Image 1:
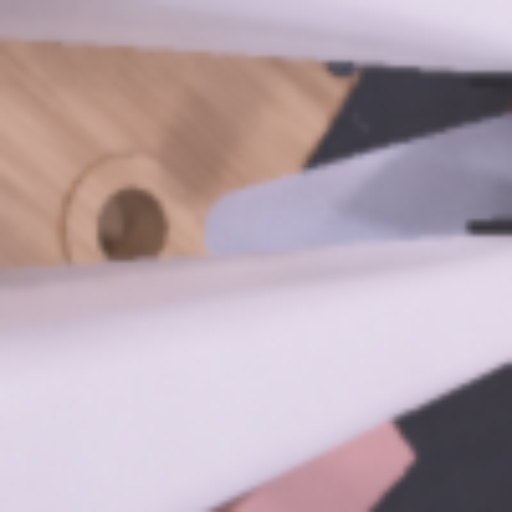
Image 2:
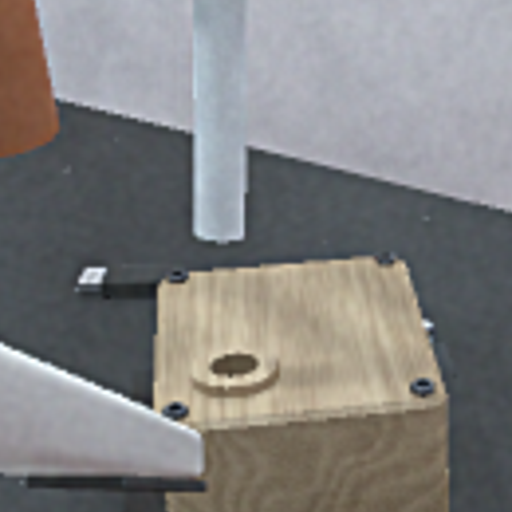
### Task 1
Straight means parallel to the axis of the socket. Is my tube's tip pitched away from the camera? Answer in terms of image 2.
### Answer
No.
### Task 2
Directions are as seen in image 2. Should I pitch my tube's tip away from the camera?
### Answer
Yes.
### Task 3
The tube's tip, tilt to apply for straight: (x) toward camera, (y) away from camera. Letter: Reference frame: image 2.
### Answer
y
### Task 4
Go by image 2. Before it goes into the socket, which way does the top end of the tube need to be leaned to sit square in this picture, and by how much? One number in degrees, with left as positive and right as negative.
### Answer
7°
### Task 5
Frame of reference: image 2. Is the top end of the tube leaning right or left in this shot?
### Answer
Right.
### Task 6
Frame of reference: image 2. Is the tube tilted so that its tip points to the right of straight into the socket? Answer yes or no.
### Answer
no
